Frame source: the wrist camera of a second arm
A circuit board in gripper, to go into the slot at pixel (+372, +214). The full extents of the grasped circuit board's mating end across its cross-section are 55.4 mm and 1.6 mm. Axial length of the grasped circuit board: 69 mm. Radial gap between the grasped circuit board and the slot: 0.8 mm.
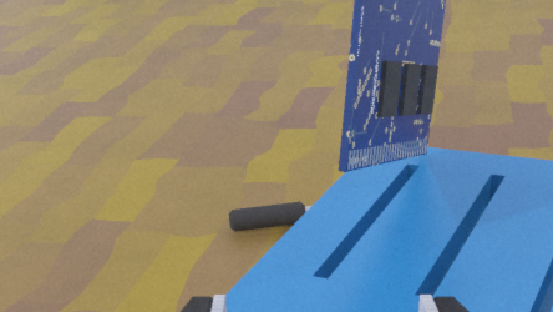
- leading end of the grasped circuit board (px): (388, 161)
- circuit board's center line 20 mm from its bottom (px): (398, 66)
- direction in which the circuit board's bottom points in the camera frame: [-0.08, 0.96, 0.28]
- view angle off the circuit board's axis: 84.2°
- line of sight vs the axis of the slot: 63.7°
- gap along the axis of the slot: 9.2 mm
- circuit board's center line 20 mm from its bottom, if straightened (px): (388, 70)
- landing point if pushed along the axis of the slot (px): (388, 199)
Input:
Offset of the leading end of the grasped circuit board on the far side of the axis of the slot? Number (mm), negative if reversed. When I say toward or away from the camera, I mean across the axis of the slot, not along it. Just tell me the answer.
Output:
7.3
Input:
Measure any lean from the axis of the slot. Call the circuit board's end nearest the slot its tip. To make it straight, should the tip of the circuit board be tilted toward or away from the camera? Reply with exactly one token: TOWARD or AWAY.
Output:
AWAY
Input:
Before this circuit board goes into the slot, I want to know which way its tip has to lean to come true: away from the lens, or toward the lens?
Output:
Away from the lens
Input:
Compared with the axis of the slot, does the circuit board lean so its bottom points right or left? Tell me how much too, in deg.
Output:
6.6° left
